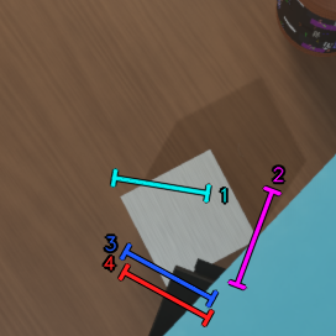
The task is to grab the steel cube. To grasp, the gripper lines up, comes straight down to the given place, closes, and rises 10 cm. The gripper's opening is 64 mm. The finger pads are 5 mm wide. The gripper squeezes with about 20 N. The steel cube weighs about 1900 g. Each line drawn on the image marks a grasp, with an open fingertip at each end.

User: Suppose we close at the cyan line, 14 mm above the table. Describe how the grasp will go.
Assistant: A finger hits the steel cube on the way in.
